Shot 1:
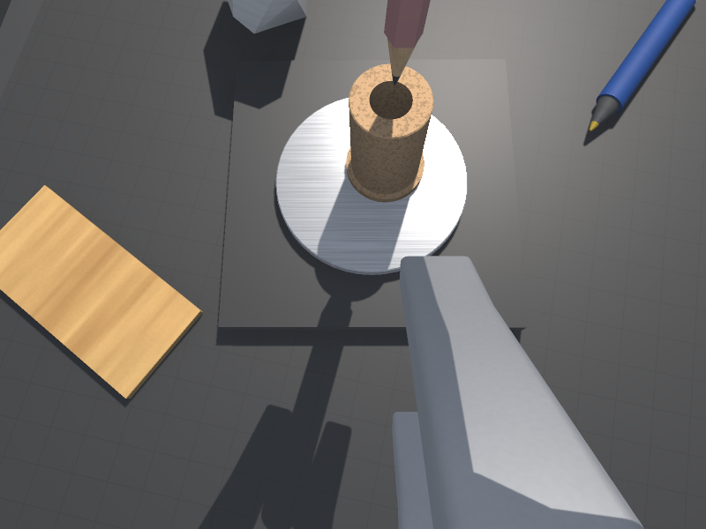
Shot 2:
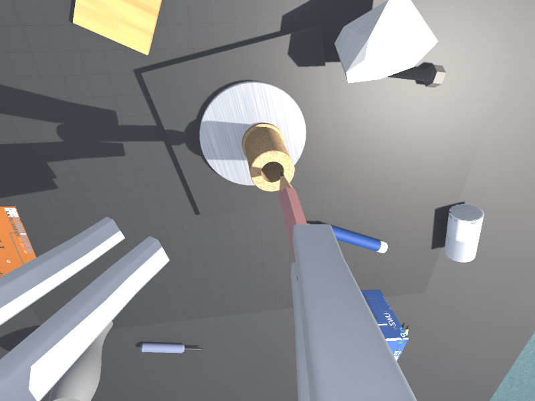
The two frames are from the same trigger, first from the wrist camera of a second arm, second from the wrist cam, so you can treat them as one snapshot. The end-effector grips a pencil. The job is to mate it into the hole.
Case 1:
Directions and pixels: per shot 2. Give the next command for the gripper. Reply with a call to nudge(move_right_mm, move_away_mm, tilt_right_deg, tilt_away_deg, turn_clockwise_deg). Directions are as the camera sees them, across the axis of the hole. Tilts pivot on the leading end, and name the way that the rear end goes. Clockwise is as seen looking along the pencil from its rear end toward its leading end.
nudge(-4.5, -1.6, 3, -2, 0)
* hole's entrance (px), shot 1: (391, 99)
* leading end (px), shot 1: (394, 83)
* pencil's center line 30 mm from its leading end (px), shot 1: (406, 16)
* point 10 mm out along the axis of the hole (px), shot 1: (392, 80)
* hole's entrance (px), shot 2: (272, 172)
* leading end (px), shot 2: (281, 172)
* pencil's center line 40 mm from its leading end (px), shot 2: (293, 214)
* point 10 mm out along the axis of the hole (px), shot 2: (275, 180)
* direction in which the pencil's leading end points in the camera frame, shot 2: [-0.10, -0.55, 0.83]
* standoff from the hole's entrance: 1.6 mm
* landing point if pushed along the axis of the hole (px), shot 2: (280, 171)
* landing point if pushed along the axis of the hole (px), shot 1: (394, 86)
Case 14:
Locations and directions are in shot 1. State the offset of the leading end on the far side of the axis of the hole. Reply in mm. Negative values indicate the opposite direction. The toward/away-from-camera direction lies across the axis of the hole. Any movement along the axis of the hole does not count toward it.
4.7
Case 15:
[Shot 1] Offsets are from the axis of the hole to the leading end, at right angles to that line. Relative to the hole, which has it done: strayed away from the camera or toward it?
away
